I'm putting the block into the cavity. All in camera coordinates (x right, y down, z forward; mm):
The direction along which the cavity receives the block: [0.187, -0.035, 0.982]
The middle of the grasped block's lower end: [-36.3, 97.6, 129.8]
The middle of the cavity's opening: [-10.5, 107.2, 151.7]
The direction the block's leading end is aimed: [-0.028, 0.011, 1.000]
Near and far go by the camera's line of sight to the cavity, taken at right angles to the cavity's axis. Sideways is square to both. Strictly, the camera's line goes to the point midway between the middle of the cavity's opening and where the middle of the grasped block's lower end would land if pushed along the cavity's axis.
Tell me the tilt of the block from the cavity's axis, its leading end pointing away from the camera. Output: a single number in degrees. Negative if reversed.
8
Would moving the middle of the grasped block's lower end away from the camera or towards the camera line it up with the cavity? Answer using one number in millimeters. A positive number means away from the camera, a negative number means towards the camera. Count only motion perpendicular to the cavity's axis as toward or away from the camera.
0.7
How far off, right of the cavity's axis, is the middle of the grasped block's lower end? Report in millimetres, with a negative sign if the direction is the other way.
-23.8
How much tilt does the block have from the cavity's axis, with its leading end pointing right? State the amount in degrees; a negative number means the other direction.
-10
